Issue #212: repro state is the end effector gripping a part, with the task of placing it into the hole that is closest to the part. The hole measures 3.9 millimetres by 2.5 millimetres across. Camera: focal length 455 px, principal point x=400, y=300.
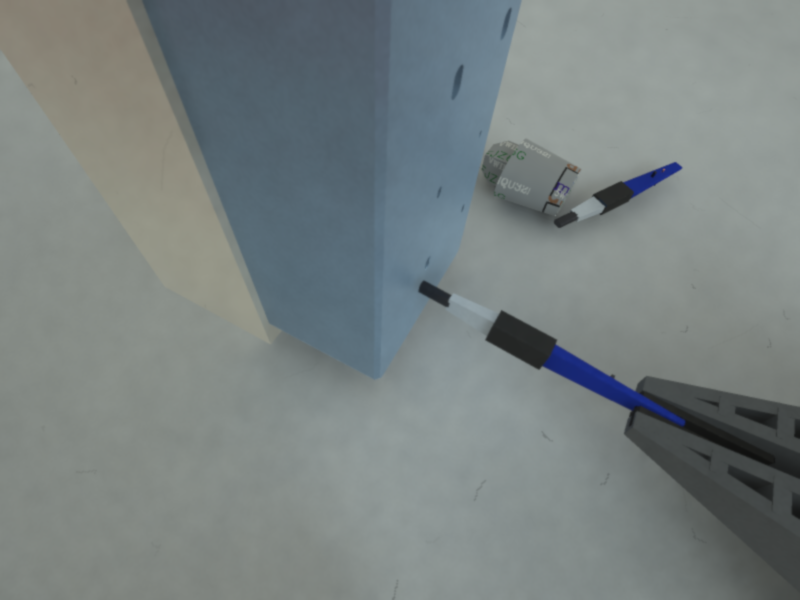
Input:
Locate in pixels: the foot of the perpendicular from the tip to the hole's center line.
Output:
x=432, y=265

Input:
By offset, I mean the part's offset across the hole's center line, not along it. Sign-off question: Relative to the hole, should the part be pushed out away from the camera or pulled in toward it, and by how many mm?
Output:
Out away from the camera, 2.1 mm

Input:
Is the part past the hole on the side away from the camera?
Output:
No

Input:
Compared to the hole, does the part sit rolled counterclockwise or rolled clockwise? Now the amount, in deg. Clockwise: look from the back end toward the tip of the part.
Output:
Hard to tell from this view: probably between 21.0° clockwise and 10.0° counterclockwise. A closer look or another angle would help.

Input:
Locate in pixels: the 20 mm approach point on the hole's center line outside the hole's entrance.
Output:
x=502, y=297

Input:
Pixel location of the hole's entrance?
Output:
x=427, y=263

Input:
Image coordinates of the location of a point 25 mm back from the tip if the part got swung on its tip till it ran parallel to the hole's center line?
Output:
x=516, y=331

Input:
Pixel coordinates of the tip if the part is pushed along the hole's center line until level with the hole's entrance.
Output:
x=416, y=283

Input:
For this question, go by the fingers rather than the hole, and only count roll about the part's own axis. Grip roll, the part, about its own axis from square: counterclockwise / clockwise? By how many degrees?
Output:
Unclear from this view: somewhere between 27.0° clockwise and 5.0° counterclockwise. A closer look or another angle would help.

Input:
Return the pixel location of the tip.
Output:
x=420, y=286

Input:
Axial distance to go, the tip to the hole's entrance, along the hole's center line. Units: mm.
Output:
1.3 mm
